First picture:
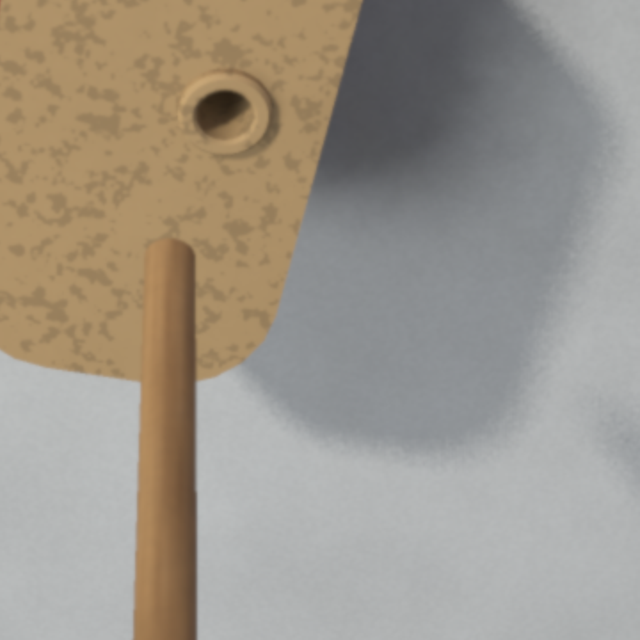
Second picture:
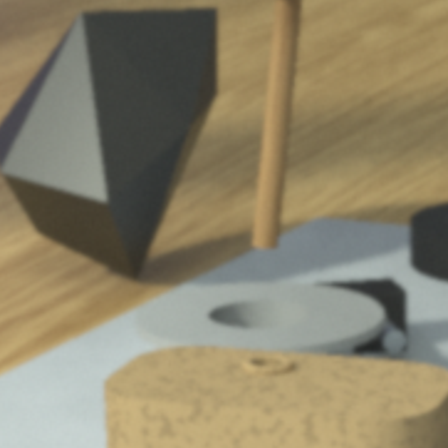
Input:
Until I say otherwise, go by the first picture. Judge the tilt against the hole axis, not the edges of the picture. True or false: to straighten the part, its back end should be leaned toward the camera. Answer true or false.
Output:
true
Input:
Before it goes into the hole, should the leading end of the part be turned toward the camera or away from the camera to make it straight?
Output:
away
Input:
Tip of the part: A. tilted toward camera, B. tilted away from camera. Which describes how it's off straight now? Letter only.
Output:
A
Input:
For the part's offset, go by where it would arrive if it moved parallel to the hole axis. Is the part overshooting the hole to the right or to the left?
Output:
left
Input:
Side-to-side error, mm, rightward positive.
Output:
-5.0 mm
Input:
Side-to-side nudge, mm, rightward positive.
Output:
5.0 mm
